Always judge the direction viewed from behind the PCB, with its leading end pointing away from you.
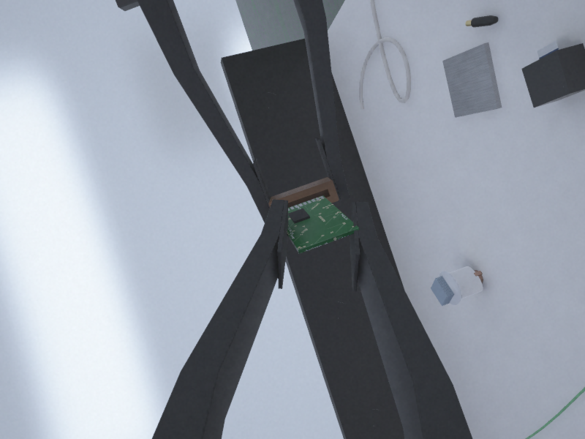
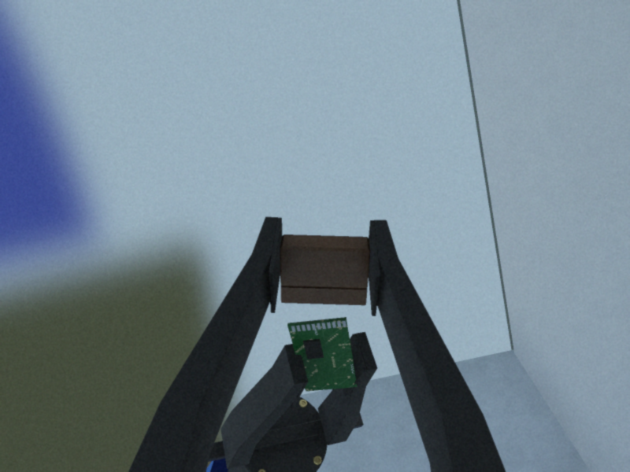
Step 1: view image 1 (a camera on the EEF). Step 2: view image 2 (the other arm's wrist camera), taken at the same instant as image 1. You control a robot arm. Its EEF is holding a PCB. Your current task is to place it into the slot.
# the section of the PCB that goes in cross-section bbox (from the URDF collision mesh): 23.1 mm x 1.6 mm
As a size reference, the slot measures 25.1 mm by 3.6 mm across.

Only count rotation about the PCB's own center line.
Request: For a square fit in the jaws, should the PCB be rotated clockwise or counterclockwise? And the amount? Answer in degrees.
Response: Clockwise, 17.4°
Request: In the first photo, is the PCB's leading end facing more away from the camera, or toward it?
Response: Away
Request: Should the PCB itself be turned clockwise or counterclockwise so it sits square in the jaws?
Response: Clockwise
